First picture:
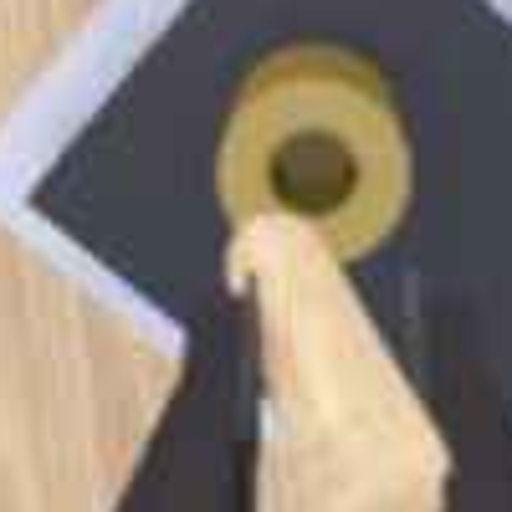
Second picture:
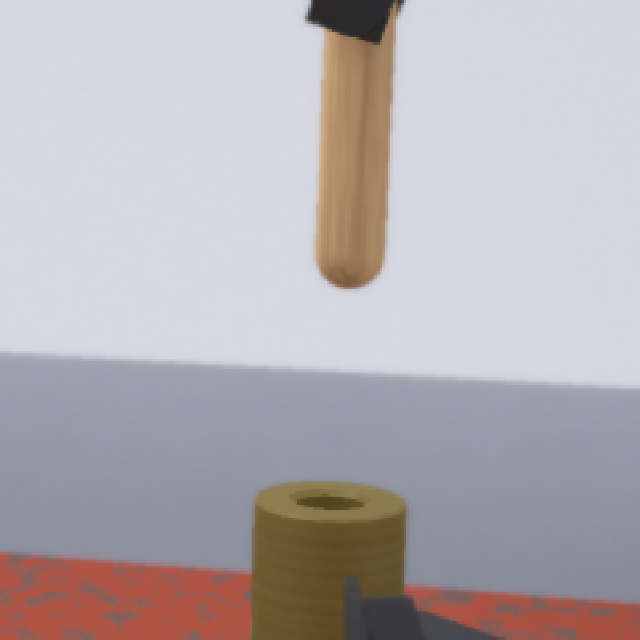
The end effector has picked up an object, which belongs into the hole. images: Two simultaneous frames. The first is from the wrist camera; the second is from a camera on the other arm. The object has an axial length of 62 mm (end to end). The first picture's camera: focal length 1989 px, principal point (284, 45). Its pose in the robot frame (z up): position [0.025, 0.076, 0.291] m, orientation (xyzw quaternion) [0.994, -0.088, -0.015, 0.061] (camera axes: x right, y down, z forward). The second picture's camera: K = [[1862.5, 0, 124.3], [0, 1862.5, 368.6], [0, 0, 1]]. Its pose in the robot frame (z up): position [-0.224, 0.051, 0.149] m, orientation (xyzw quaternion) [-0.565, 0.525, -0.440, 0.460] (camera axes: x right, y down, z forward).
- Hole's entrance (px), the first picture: (313, 175)
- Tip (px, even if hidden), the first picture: (272, 253)
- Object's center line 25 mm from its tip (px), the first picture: (304, 323)
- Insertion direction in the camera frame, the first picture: [0.02, -0.12, 0.99]
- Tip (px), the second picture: (348, 289)
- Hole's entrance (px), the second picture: (330, 498)
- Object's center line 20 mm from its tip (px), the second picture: (355, 131)
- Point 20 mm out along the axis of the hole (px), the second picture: (335, 350)
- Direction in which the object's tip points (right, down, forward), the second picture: [-0.04, 1.00, 0.07]
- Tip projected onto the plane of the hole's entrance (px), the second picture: (340, 506)
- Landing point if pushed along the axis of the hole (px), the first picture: (278, 191)

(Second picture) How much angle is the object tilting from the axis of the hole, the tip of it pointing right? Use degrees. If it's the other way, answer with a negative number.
0

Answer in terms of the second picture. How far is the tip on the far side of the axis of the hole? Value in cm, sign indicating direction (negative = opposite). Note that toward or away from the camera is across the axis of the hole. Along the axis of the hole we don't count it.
-0.39

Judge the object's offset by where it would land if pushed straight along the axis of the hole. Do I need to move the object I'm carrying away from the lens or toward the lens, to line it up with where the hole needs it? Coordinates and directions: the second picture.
I need to move it away from the lens.

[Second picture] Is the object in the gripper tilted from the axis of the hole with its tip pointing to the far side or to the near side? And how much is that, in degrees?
7° to the near side
